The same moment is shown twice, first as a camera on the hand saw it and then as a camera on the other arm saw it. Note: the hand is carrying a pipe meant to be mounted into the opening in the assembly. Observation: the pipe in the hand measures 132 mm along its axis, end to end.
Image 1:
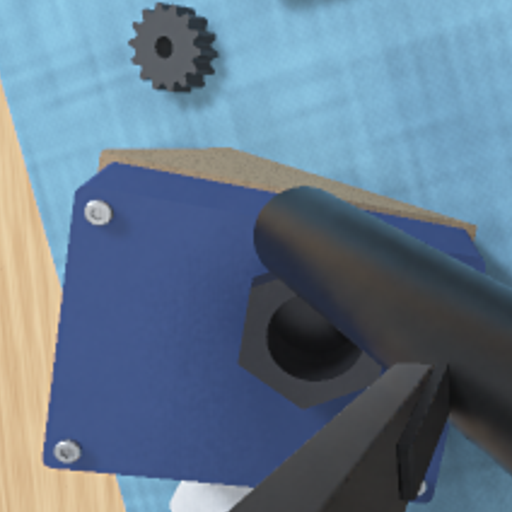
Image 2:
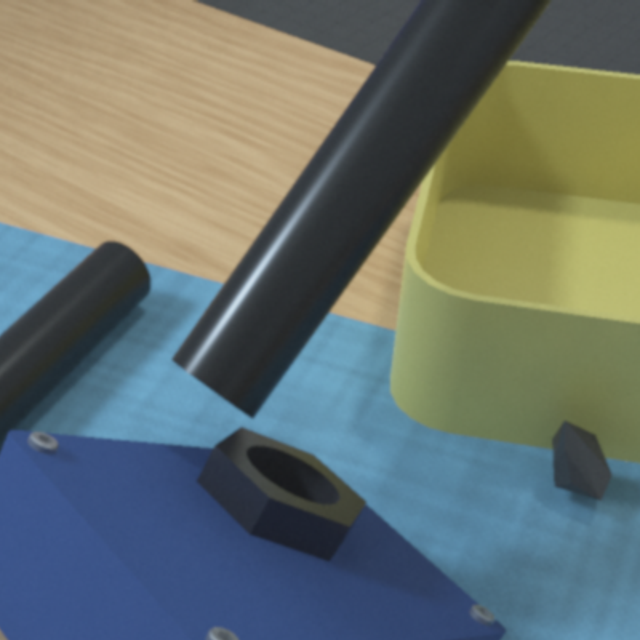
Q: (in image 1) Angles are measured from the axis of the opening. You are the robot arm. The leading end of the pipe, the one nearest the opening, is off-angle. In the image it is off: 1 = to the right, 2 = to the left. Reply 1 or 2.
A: 2
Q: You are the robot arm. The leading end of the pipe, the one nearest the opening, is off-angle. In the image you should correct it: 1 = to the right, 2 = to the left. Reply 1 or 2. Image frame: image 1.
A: 1
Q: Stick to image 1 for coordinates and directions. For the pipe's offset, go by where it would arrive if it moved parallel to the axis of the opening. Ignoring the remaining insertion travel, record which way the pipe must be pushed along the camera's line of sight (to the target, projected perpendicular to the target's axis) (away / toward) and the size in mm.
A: Away, 26.1 mm
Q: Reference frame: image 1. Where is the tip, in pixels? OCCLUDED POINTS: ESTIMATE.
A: (304, 235)
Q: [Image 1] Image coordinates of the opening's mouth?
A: (316, 337)
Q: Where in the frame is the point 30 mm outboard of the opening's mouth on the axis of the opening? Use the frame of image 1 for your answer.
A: (314, 384)
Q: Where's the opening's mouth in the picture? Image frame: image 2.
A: (293, 474)
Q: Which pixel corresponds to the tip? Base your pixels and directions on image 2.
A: (212, 389)
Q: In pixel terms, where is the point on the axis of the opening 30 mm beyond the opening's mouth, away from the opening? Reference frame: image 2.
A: (360, 353)
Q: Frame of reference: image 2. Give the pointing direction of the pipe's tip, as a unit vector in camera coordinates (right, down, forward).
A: [-0.59, 0.80, 0.12]
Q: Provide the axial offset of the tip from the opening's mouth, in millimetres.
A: 4.9 mm
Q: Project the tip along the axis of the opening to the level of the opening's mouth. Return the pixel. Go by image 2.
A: (203, 408)
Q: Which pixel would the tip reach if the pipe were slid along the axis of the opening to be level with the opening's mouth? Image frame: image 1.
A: (304, 230)
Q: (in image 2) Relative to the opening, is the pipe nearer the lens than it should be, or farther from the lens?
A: Farther
